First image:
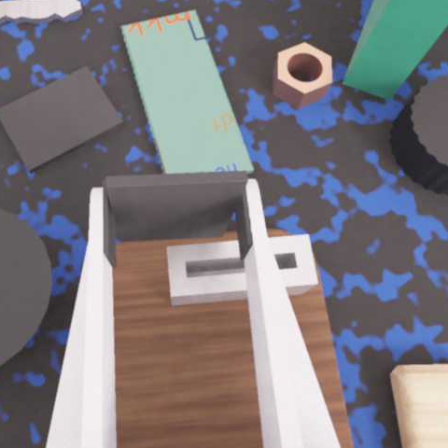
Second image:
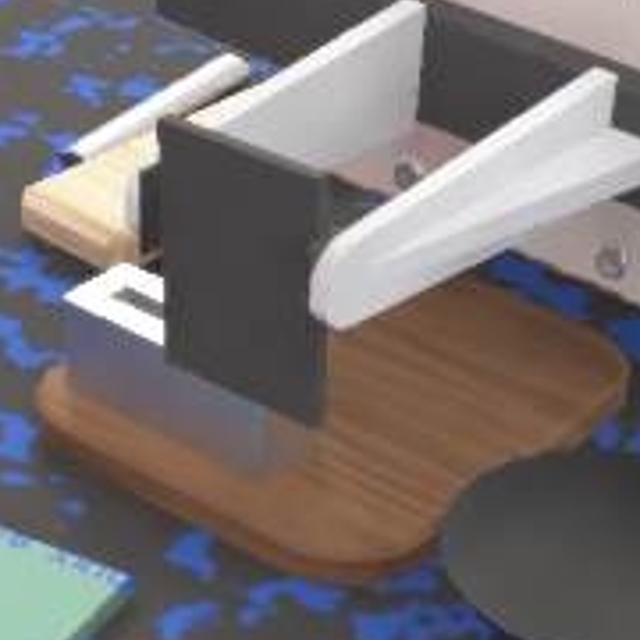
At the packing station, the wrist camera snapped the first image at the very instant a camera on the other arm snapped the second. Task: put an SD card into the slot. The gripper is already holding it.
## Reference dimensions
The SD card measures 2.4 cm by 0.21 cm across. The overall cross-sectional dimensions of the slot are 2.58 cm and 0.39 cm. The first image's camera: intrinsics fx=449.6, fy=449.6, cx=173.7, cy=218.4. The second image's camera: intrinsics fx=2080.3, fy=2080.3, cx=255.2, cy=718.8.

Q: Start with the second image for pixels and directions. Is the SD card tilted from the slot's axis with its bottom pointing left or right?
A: right
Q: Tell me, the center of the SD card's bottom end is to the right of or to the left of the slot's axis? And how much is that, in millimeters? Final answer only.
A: right, 7 mm
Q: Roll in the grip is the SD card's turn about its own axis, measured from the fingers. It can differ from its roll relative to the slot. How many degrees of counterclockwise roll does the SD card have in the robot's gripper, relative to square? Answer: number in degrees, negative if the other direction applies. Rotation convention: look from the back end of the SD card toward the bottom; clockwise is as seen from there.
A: 0.0
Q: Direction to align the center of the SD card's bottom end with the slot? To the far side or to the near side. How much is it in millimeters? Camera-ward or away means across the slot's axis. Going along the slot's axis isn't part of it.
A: far side, 16 mm
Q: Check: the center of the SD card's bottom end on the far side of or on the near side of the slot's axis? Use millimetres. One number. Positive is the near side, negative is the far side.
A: +16
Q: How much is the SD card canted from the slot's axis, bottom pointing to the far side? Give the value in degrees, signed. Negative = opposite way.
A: -1.3
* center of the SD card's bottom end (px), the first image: x=171, y=235
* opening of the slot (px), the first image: x=241, y=264
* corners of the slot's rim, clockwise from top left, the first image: x=185, y=261, x=294, y=252, x=297, y=268, x=186, y=277
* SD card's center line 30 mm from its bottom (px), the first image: x=176, y=183
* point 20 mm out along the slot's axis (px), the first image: x=255, y=240
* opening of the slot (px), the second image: x=191, y=325
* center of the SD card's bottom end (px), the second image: x=243, y=392
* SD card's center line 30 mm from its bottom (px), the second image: x=242, y=161
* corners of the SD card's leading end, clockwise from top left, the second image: x=165, y=362, x=176, y=355, x=325, y=424, x=314, y=431
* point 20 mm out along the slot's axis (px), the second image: x=193, y=181
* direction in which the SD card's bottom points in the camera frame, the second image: [0.00, 0.76, 0.65]
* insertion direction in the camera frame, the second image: [-0.03, 0.74, 0.67]
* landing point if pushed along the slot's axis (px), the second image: x=243, y=397
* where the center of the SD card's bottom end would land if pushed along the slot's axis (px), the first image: x=171, y=236
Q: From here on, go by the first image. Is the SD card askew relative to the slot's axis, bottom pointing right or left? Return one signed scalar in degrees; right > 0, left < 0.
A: -2.1
